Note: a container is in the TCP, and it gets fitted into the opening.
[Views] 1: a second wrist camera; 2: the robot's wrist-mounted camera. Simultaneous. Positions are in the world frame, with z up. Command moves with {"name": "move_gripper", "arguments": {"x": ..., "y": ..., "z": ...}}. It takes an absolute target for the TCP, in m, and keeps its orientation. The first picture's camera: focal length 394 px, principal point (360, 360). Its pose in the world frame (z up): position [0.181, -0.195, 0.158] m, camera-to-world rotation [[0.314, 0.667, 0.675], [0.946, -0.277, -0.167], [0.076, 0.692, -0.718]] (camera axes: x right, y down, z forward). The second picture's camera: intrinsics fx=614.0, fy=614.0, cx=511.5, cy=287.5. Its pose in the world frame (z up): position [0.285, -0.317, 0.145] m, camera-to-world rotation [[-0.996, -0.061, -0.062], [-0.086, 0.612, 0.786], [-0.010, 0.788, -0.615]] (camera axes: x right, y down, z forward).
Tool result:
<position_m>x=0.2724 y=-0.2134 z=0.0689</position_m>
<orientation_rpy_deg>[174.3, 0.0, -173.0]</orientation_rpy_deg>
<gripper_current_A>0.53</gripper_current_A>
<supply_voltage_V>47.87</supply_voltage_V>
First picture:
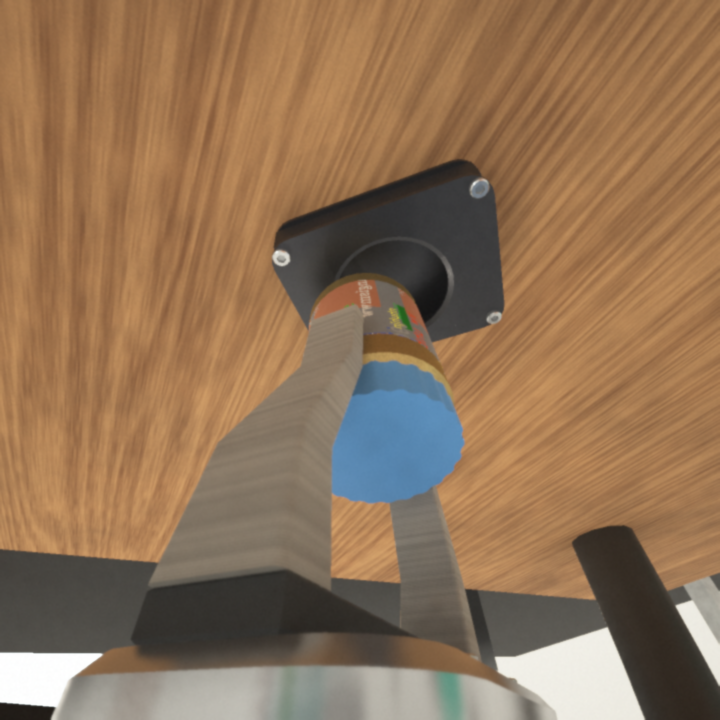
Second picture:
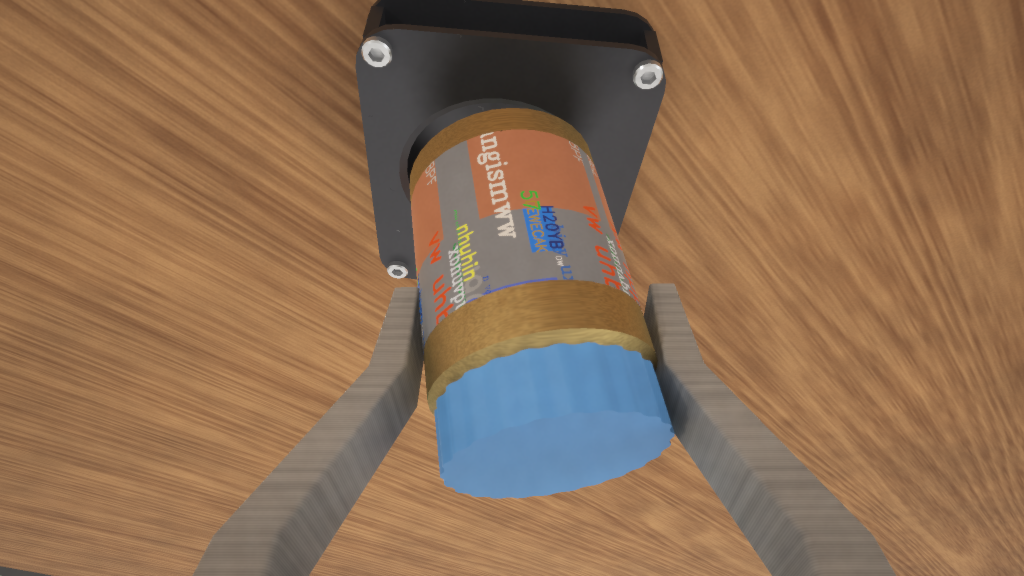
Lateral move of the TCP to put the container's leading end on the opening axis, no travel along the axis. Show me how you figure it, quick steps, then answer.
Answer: Now at x=0.2724 y=-0.2134 z=0.0689
Move by x=0.0008 y=0.0141 z=0.0000
x: 0.2724 + 0.0008 = 0.2732
y: -0.2134 + 0.0141 = -0.1993
z: 0.0689 + 0.0000 = 0.0689
Answer: {"name": "move_gripper", "arguments": {"x": 0.2732, "y": -0.1993, "z": 0.0689}}
